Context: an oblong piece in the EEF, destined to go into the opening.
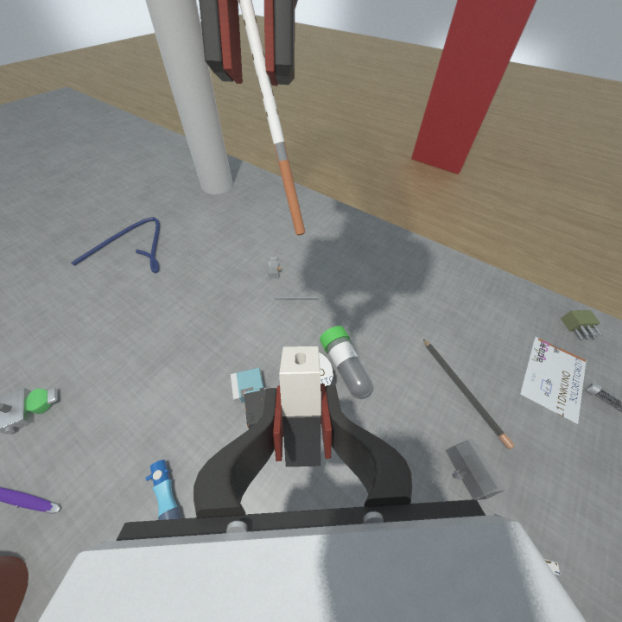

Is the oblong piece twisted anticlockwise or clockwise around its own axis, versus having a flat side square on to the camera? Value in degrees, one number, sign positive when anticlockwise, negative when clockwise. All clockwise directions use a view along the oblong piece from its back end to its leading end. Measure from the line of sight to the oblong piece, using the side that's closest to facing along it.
+1

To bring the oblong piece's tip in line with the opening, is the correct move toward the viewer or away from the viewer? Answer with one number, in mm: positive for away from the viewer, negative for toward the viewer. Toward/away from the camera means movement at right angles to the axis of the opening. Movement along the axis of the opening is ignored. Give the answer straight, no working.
-0.9

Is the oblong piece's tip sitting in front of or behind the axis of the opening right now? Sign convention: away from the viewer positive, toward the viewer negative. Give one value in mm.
+0.9

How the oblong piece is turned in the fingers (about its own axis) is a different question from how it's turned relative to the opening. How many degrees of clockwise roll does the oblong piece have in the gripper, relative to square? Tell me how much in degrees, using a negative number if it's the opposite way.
-4

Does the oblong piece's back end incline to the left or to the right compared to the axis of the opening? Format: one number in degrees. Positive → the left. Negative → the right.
+12

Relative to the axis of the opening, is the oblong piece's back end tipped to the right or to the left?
left

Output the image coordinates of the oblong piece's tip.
(300, 233)

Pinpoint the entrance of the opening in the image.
(300, 358)

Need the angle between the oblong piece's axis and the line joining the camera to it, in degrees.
83

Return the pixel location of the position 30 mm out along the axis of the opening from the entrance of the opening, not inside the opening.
(298, 291)

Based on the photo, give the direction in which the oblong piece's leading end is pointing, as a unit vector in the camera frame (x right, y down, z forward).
[0.22, 0.90, 0.38]

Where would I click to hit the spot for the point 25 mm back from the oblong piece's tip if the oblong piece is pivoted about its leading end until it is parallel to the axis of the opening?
(298, 154)

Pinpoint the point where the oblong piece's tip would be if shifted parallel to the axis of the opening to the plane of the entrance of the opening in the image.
(304, 357)
